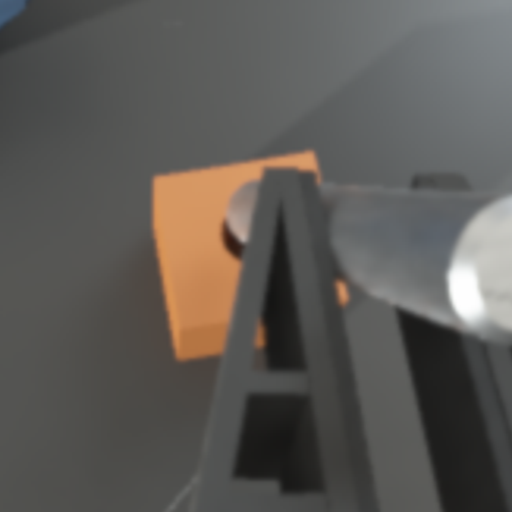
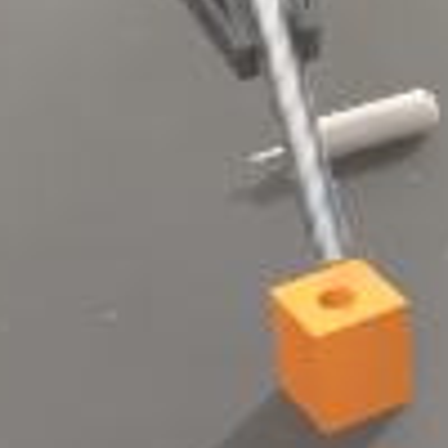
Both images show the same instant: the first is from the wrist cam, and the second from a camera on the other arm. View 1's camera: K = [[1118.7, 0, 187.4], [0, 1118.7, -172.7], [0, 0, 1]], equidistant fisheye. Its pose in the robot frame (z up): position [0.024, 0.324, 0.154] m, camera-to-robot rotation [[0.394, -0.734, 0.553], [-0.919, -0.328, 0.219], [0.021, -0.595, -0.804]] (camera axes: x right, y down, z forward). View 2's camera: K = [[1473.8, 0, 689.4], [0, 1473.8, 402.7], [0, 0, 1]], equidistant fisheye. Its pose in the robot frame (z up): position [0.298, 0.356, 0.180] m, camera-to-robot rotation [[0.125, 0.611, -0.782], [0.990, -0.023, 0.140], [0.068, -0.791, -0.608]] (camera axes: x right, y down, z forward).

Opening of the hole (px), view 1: [253, 233]
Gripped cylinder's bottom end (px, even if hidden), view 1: [259, 212]
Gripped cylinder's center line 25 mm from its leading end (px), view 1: [307, 223]
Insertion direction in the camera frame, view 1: [-0.02, 0.59, 0.80]
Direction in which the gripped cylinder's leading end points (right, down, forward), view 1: [-0.11, 0.29, 0.95]
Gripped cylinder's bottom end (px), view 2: [333, 259]
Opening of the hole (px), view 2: [336, 298]
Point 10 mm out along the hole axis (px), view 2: [333, 254]
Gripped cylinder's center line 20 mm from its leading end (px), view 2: [306, 158]
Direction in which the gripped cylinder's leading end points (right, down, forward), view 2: [0.18, 0.90, 0.39]
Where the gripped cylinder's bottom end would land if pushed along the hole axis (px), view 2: [336, 298]
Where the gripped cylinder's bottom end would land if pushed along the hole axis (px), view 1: [253, 233]
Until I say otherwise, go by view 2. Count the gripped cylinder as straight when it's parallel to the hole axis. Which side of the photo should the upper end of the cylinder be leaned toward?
The right.
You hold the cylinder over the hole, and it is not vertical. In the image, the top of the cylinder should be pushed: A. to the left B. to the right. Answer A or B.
B
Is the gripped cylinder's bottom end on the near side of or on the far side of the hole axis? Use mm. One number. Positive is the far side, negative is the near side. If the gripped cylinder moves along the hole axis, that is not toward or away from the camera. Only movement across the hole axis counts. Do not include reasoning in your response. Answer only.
0
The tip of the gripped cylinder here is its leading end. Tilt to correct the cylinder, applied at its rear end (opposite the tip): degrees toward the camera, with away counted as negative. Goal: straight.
17°
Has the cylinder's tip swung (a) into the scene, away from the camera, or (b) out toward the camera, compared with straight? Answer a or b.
b
